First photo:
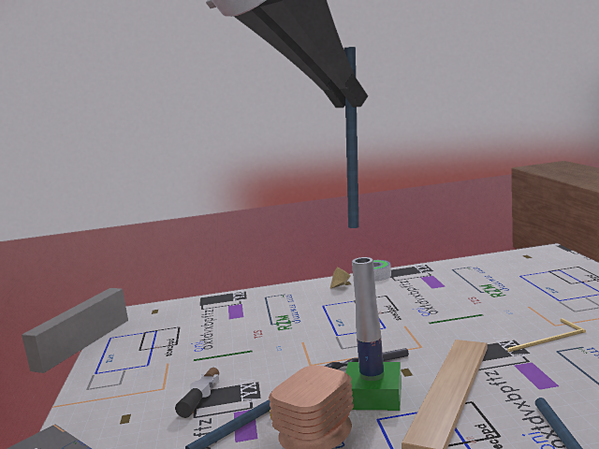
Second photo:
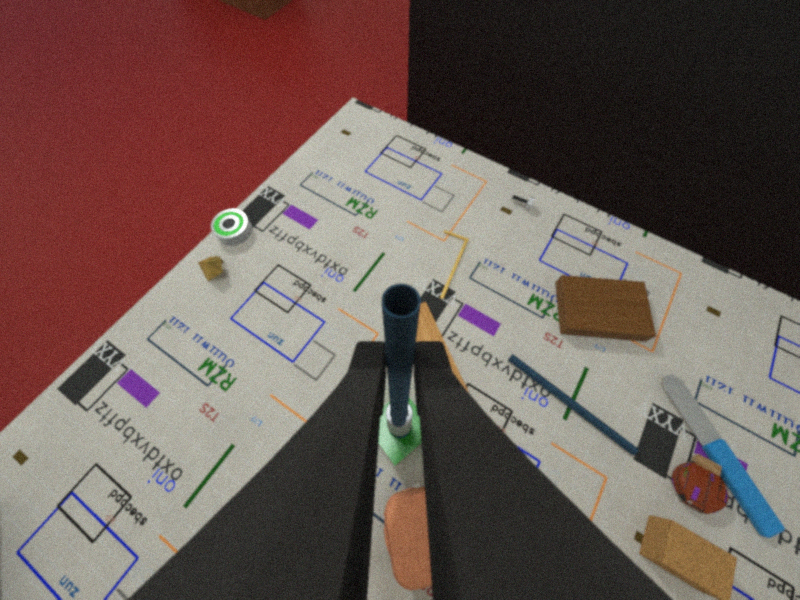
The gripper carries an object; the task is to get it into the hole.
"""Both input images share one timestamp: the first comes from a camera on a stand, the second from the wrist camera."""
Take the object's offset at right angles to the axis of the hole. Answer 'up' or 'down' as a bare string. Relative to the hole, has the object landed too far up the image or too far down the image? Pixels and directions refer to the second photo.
down
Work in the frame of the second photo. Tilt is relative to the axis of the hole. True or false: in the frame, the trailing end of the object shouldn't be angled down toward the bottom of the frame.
False
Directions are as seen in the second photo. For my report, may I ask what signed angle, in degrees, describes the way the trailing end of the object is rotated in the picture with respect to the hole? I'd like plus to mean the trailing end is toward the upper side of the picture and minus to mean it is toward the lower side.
+4.7°
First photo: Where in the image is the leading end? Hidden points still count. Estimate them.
(353, 227)
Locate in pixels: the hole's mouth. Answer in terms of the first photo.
(362, 260)
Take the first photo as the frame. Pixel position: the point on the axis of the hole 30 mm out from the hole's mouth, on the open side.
(359, 223)
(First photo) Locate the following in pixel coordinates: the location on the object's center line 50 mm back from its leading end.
(352, 161)
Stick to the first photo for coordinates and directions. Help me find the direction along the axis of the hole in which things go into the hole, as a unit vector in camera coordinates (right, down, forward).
[0.10, 0.96, 0.24]
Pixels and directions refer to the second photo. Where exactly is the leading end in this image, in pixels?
(398, 419)
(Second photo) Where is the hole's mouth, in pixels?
(399, 413)
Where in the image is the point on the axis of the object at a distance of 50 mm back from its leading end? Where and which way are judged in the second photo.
(399, 396)
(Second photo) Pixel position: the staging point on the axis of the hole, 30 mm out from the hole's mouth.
(399, 406)
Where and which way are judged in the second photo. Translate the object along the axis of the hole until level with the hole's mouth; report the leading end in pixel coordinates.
(398, 423)
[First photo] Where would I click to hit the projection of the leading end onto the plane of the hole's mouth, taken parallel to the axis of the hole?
(356, 262)
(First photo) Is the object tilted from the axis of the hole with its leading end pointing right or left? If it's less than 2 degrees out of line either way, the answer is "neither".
left
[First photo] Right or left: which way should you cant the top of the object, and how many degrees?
Left, 3.6 degrees
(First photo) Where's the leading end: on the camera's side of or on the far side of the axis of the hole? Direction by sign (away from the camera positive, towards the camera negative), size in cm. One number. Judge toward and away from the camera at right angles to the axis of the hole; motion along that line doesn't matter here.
-0.43
